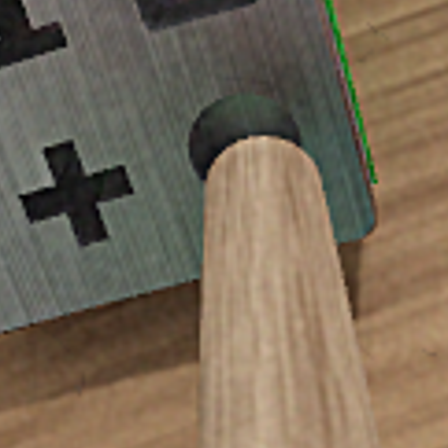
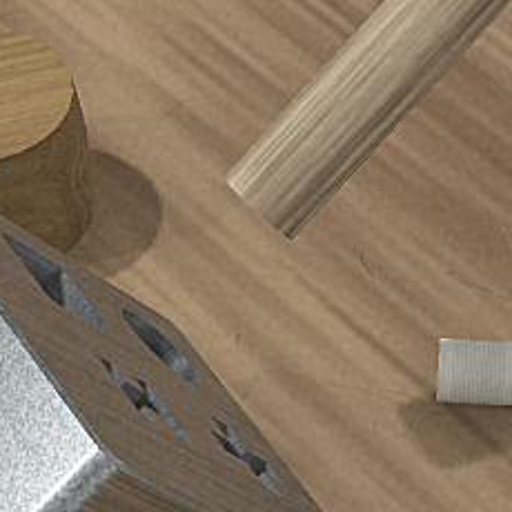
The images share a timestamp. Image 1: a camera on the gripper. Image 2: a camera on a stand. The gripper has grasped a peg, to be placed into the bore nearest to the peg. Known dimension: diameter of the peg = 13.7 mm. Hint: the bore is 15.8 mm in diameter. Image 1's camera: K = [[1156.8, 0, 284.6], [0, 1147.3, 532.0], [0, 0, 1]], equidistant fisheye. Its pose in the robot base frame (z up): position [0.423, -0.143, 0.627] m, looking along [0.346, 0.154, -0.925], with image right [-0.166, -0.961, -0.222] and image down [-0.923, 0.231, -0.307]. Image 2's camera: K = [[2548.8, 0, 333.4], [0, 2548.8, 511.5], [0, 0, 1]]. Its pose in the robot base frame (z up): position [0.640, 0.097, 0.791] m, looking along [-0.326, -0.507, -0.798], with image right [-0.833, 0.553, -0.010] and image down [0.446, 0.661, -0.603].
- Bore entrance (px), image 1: (244, 147)
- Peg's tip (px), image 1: (263, 190)
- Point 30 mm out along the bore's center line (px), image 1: (235, 226)
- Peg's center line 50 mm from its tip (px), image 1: (284, 405)
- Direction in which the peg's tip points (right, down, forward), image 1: [-0.05, -0.60, 0.79]
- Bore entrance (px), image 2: (160, 346)
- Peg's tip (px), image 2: (257, 208)
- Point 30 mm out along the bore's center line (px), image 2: (300, 202)
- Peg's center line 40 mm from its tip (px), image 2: (443, 5)
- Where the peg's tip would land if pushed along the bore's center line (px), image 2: (142, 326)
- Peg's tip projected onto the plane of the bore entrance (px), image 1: (267, 129)

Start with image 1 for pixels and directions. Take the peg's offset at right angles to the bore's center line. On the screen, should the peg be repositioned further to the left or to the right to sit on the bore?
It should be repositioned further to the left.

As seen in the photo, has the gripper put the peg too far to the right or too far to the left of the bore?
It has put it too far to the right.

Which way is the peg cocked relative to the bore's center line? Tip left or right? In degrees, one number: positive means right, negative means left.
-3

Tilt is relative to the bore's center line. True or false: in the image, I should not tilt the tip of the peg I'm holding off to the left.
True

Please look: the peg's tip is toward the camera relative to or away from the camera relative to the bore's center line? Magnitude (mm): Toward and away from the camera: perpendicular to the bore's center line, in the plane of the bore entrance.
Toward, 2.9 mm

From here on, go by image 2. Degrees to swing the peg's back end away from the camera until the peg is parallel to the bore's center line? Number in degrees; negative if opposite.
-2

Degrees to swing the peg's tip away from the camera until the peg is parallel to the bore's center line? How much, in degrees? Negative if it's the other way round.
2
